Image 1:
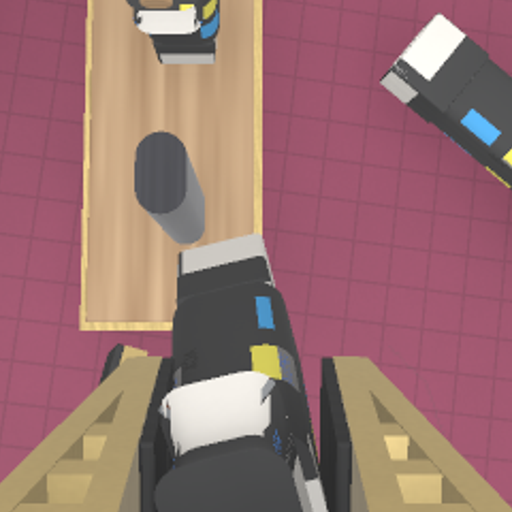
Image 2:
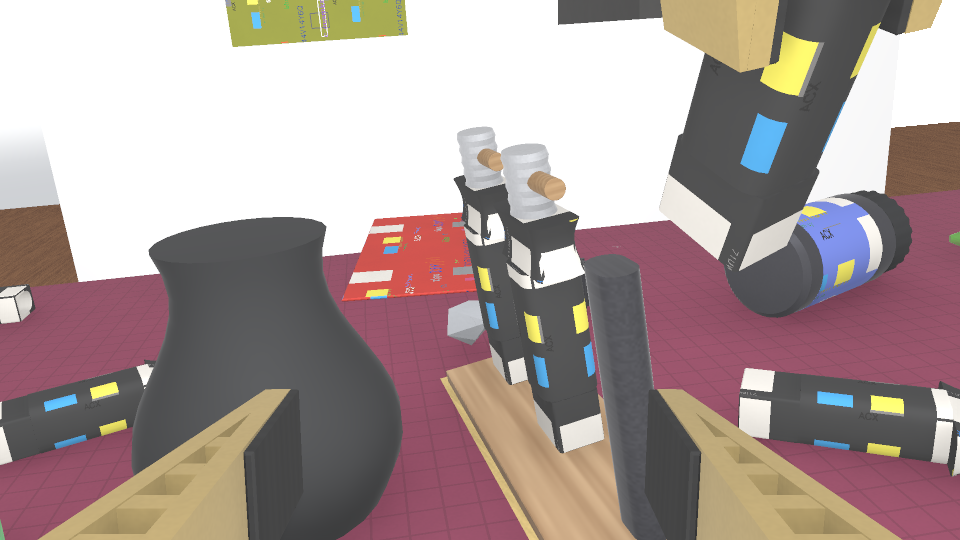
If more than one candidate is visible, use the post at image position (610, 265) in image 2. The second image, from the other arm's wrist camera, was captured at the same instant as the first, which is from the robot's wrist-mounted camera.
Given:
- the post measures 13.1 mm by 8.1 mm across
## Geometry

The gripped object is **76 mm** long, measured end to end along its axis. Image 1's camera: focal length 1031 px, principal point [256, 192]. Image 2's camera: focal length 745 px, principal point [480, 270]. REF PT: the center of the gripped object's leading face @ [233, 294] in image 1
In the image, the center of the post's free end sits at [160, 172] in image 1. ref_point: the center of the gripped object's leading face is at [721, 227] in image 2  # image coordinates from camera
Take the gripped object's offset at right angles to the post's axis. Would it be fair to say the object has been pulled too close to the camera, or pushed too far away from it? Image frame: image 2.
pulled
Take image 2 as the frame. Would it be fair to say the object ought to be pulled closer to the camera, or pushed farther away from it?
pushed
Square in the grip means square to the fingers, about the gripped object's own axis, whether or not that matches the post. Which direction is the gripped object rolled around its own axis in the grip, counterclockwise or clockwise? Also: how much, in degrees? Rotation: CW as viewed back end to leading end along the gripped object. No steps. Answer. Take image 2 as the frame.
14° counterclockwise
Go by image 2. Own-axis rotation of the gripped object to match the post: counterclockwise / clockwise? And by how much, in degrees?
14° clockwise
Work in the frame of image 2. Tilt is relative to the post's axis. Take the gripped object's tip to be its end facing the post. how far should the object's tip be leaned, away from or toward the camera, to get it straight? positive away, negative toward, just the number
-25°
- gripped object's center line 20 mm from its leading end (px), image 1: [239, 365]
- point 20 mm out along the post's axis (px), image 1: [147, 150]
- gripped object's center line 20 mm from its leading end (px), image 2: [757, 124]
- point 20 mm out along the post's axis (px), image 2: [596, 160]
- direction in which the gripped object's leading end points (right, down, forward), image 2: [-0.03, 0.69, 0.72]
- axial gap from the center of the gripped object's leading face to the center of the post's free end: 9.0 mm
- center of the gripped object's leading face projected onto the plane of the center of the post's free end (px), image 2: [725, 278]
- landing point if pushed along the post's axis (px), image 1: [234, 295]
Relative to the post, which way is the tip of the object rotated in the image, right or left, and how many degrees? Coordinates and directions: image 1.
Left, 3 degrees
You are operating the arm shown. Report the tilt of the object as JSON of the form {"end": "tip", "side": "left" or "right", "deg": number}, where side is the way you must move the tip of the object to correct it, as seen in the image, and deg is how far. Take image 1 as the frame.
{"end": "tip", "side": "right", "deg": 3}
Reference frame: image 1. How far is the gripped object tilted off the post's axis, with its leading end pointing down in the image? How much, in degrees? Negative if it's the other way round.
-29
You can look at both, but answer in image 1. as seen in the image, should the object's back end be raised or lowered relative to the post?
it should be raised.
